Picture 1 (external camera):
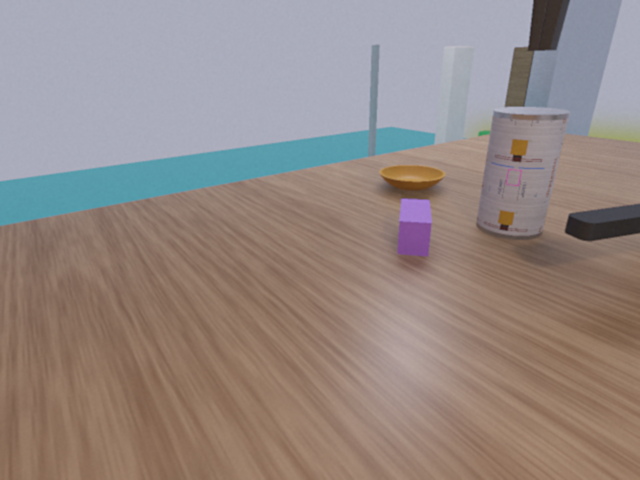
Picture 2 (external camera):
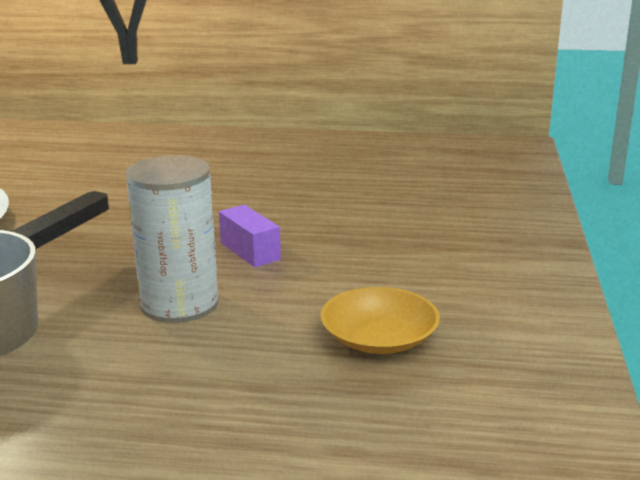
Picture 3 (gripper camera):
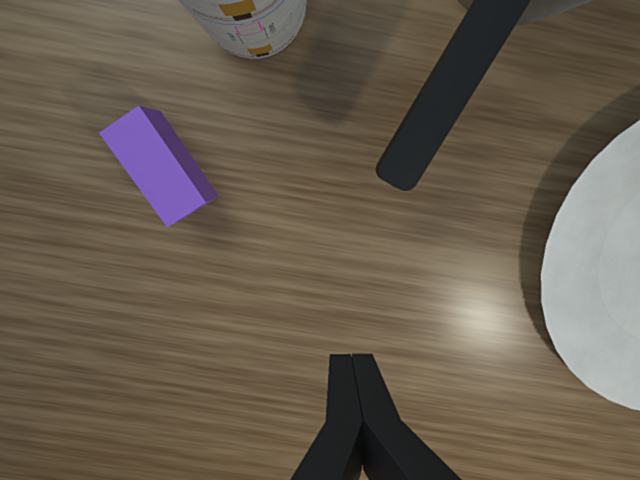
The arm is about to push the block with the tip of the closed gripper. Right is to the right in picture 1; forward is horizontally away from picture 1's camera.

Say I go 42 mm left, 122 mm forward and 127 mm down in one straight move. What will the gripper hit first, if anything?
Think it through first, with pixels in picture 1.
Path of the gripper's tip: [542, 50] to [410, 195]
Height above the table: 172 mm to 45 mm
Nothing is in the way.
Answer: Nothing
